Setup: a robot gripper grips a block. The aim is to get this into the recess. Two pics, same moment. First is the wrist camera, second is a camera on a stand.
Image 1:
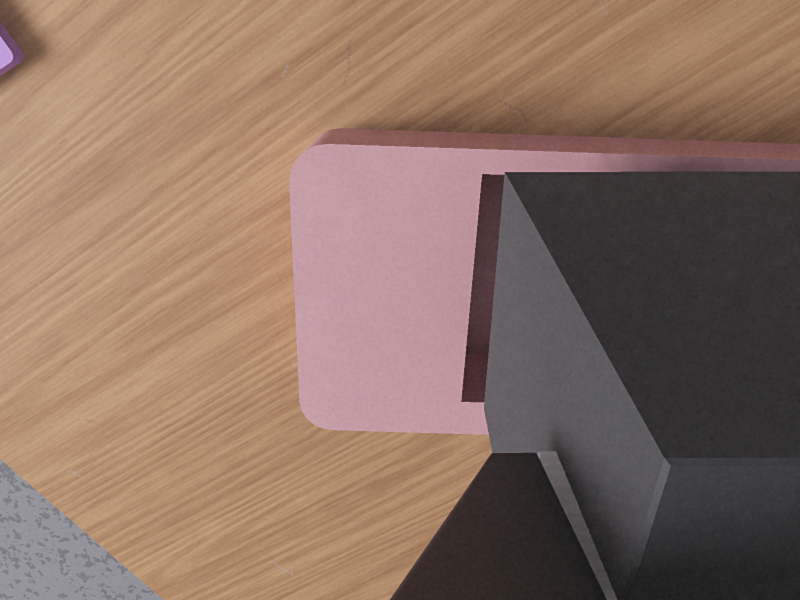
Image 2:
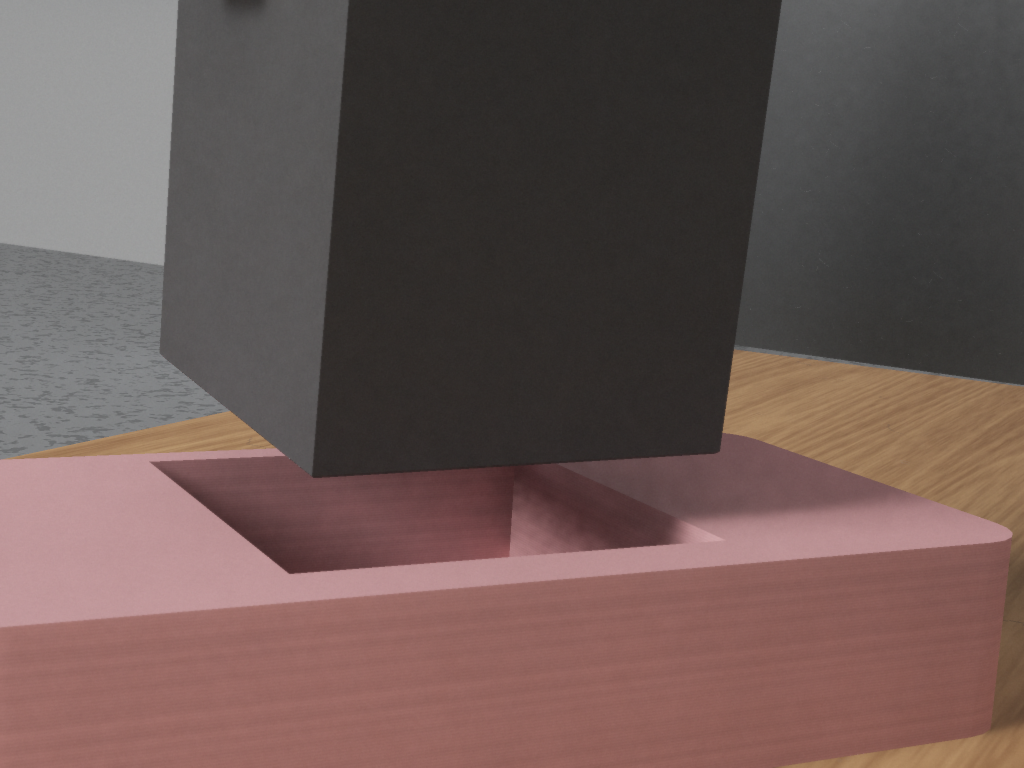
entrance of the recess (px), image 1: (593, 302)
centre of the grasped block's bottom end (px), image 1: (626, 303)
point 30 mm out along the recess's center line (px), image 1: (645, 369)
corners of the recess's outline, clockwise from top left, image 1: (482, 173), (751, 182), (687, 408), (461, 401)
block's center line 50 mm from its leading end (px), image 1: (761, 491)
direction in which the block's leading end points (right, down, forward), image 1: [0.01, -0.48, 0.88]
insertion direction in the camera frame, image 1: [0.01, -0.40, 0.91]
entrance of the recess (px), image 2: (422, 498)
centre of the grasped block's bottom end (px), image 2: (427, 403)
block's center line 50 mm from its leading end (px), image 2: (463, 19)
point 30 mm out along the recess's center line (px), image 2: (434, 269)
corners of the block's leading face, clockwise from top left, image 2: (159, 356), (510, 348), (719, 454), (311, 479)
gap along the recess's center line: 11.7 mm
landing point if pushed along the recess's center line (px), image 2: (422, 489)
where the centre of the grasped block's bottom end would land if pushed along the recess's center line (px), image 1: (607, 281)
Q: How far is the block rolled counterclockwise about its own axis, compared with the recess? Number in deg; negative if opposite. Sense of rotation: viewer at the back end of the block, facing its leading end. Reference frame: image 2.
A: +2
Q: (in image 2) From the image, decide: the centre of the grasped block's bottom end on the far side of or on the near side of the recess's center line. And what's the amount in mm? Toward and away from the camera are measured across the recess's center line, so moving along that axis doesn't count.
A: far side, 5.6 mm
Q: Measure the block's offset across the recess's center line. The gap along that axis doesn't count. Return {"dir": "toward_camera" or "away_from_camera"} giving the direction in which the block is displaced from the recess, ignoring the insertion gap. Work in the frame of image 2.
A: {"dir": "away_from_camera"}
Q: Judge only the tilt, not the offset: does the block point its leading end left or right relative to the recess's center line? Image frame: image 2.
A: left
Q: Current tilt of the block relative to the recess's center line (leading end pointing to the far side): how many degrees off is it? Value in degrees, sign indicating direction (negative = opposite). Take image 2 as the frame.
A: +5
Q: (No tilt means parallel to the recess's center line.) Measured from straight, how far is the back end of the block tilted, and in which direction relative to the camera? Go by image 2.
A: 5°, toward the camera
